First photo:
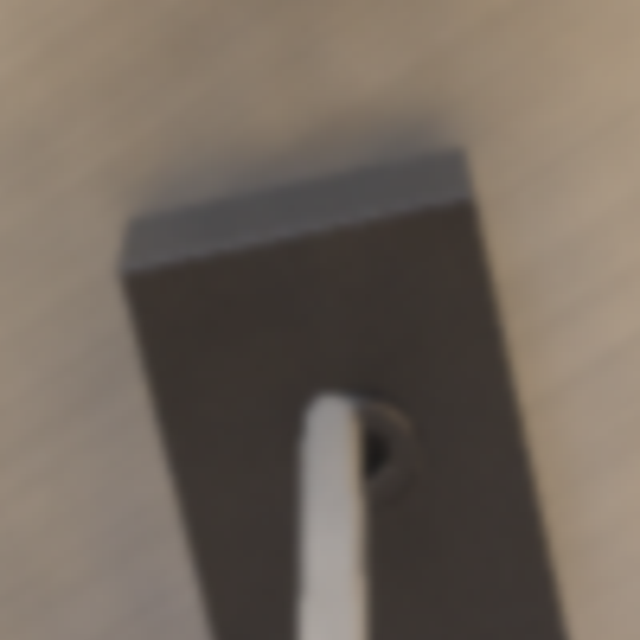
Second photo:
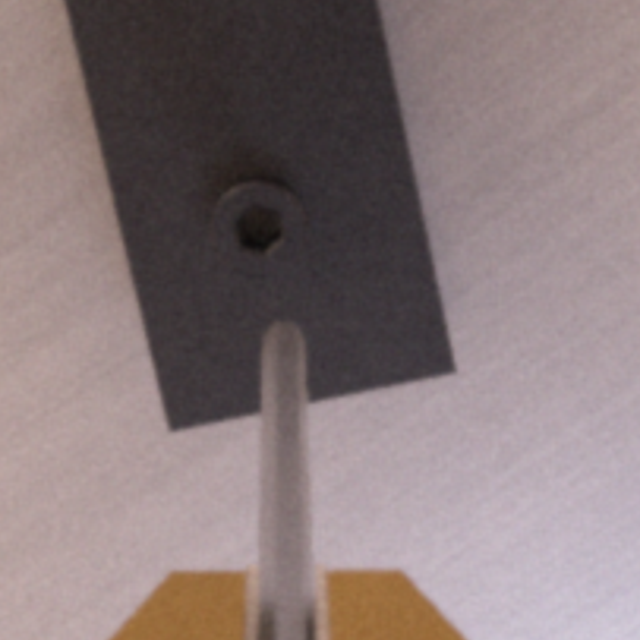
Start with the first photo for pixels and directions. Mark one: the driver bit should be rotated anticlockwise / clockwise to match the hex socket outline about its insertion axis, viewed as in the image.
clockwise

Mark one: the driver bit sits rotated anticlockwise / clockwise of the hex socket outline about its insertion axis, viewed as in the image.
anticlockwise

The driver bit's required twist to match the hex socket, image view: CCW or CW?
CW

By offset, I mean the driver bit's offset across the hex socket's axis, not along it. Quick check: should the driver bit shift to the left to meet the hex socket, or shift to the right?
It should shift to the right.

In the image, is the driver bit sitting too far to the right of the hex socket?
No

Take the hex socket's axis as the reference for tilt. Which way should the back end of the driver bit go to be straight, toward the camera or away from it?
Away from the camera, by 2°.

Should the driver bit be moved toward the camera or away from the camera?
away from the camera
